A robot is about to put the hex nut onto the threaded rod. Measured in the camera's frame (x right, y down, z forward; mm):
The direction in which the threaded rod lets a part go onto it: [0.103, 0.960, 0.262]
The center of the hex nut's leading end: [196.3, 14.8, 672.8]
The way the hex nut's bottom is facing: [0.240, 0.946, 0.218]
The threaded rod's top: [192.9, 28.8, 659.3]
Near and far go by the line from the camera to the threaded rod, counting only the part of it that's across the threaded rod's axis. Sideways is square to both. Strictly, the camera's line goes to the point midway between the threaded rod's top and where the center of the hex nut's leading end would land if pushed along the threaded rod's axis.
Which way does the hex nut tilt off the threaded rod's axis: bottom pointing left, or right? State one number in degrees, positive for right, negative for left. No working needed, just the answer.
8
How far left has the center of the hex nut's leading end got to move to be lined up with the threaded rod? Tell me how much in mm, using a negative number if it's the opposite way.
-0.1
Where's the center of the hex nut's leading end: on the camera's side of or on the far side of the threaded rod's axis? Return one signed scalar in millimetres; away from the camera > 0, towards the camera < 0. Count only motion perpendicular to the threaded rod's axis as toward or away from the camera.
17.2
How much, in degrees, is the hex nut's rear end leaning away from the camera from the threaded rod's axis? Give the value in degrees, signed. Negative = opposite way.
0
